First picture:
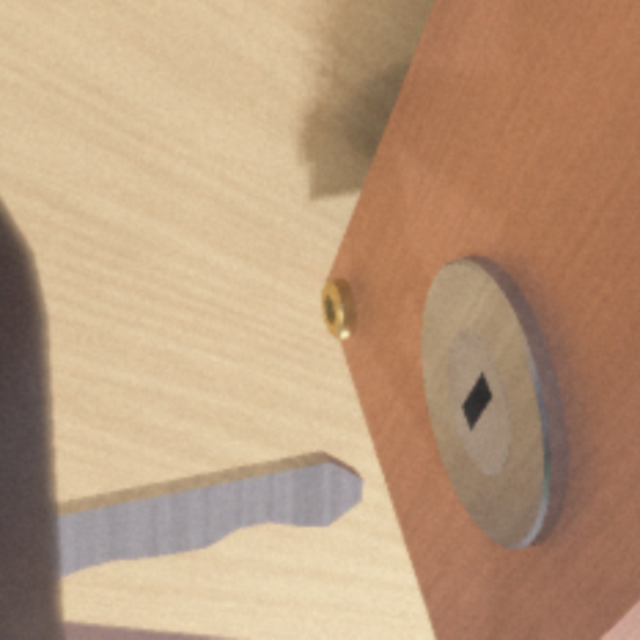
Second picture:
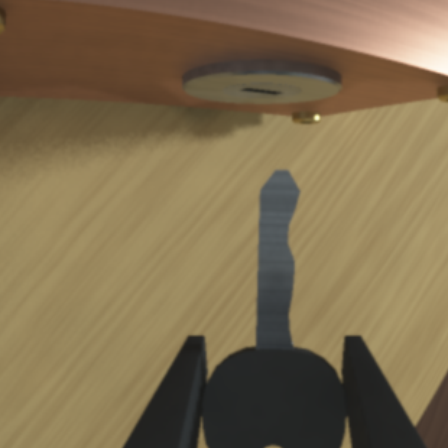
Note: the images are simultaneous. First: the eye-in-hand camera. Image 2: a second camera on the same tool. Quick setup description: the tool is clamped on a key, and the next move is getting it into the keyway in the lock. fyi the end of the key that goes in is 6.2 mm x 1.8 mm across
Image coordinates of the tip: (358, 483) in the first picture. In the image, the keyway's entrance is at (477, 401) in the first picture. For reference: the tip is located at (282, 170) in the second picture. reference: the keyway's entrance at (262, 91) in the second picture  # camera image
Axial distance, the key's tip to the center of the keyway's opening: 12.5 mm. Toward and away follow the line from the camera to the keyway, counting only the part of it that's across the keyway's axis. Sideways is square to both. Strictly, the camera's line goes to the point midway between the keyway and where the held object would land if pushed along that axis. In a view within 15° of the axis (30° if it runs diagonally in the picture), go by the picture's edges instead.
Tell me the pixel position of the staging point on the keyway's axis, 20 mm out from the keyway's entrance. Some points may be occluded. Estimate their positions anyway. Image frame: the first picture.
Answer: (258, 446)

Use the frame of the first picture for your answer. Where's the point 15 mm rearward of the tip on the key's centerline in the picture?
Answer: (182, 520)

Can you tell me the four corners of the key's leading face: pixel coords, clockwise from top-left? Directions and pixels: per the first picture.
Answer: (354, 467), (363, 479), (362, 500), (354, 487)

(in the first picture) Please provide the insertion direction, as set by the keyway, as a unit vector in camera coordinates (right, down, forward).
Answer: [0.94, -0.08, 0.34]

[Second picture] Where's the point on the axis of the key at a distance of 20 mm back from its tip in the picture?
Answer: (277, 306)

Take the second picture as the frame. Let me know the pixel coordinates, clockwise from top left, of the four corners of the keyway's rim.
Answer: (238, 90), (247, 87), (284, 92), (275, 94)

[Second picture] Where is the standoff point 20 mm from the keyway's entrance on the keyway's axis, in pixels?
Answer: (261, 220)

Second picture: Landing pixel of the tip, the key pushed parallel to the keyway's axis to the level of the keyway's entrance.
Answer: (281, 86)

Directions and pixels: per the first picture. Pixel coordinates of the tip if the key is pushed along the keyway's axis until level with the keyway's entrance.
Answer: (494, 454)

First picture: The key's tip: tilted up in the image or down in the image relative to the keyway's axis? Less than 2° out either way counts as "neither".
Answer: neither

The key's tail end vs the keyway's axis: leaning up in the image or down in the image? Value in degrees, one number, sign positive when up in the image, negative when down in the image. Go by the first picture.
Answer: 1

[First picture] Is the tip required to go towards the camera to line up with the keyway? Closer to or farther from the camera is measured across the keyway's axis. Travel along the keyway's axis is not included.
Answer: no

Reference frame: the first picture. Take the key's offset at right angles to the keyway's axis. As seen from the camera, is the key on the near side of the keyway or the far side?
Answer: near

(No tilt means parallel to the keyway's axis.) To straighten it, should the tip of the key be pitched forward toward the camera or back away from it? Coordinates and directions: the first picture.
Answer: The tip should be pitched forward toward the camera.

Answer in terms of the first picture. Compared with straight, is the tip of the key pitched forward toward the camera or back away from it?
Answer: The tip is pitched back away from the camera.

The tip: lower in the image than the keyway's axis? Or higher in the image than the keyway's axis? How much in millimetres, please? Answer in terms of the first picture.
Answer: 4.5 mm lower

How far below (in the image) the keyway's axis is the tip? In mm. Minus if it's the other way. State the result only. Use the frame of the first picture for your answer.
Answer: 4.5

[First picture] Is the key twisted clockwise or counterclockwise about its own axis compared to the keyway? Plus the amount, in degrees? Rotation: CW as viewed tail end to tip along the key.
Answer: 35° counterclockwise

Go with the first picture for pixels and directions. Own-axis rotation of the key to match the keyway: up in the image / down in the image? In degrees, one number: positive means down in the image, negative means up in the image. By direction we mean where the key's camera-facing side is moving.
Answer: 35

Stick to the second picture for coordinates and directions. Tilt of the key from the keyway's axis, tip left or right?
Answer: right

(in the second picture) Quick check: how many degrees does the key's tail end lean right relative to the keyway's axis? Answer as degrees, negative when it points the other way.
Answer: -2
